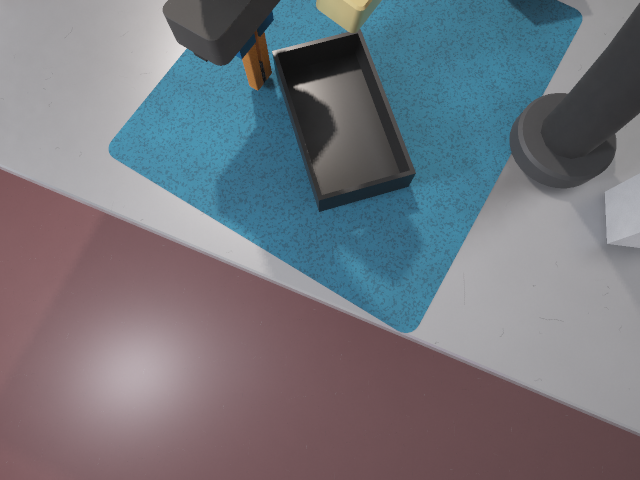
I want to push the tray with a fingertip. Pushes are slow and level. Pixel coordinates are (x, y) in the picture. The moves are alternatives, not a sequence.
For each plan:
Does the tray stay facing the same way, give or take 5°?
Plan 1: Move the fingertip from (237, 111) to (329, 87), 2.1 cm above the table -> No.
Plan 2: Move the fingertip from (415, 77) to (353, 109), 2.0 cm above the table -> Yes.
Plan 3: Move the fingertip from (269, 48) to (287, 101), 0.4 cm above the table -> No.
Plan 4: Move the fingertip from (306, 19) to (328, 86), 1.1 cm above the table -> Yes.
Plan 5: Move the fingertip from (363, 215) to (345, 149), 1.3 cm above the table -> Yes.
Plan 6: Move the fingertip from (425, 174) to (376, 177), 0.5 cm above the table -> No.
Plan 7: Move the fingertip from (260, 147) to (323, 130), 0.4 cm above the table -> Yes.
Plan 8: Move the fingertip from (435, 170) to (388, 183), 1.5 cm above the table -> No.
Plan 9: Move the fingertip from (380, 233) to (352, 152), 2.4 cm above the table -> Yes.
